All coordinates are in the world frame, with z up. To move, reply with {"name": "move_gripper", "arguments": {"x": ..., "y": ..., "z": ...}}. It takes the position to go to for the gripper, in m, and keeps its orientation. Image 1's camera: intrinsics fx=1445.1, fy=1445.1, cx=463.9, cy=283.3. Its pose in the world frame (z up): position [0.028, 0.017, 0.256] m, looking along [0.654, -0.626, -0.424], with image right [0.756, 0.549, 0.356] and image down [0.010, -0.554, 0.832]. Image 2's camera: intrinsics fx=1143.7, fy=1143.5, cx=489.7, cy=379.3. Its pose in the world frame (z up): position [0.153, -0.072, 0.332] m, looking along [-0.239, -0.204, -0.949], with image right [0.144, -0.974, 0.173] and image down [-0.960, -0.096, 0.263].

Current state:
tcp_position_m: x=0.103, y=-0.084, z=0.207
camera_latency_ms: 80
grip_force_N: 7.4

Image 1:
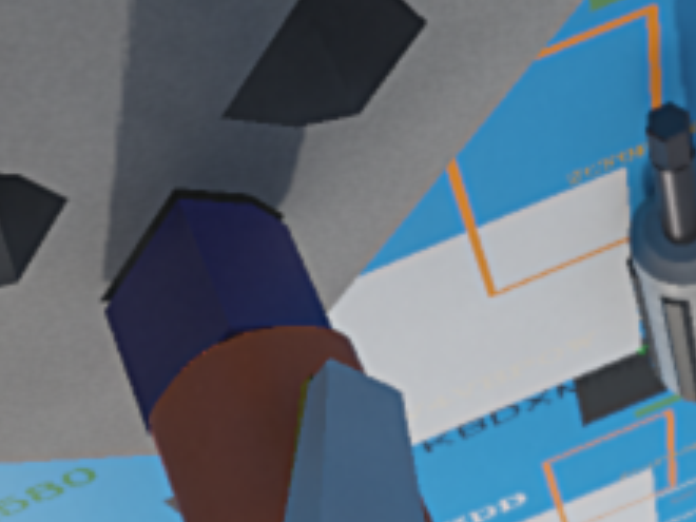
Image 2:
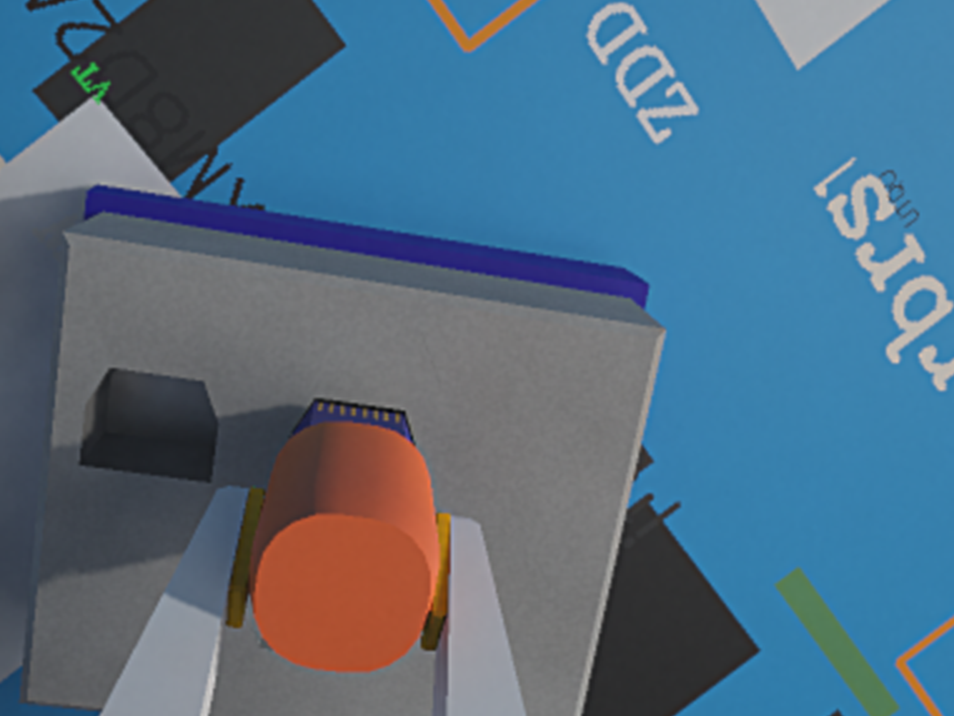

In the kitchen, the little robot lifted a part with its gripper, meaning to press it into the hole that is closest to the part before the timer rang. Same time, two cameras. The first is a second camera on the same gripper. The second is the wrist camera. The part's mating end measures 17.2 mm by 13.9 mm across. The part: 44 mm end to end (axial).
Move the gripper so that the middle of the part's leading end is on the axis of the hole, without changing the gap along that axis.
{"name": "move_gripper", "arguments": {"x": 0.103, "y": -0.084, "z": 0.207}}

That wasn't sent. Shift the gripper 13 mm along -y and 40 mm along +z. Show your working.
Now at x=0.103, y=-0.084, z=0.207
Move by x=0.000, y=-0.013, z=0.040
x: 0.103 + 0.000 = 0.103
y: -0.084 - 0.013 = -0.097
z: 0.207 + 0.040 = 0.247
Answer: {"name": "move_gripper", "arguments": {"x": 0.103, "y": -0.097, "z": 0.247}}

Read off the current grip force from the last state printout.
7.4 N
